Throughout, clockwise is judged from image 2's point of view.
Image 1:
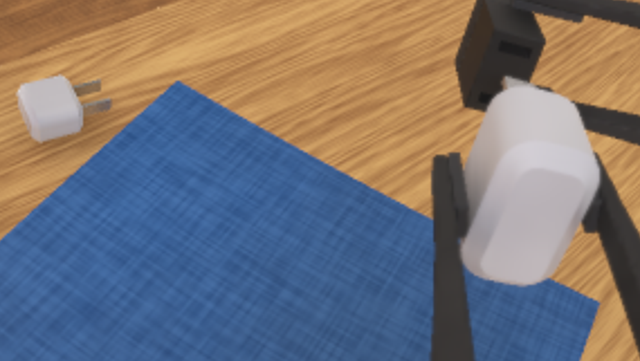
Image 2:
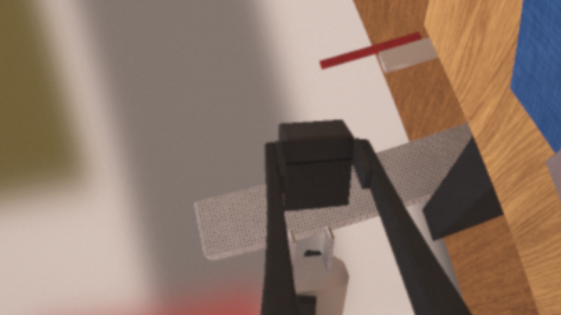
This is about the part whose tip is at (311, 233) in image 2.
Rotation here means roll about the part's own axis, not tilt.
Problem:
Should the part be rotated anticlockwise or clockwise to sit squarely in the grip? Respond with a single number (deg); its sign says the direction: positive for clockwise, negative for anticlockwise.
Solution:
17

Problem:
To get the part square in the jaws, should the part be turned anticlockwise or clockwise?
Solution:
clockwise
